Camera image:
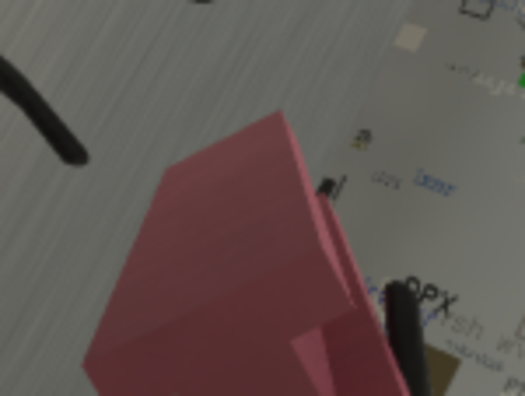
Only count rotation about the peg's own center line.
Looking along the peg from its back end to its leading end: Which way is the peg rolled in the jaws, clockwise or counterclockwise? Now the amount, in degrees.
27.5° counterclockwise
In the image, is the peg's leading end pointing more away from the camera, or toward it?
away
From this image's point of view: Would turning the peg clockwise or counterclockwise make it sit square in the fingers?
clockwise
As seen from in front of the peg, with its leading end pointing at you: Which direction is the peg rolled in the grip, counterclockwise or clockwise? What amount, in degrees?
27.5° clockwise
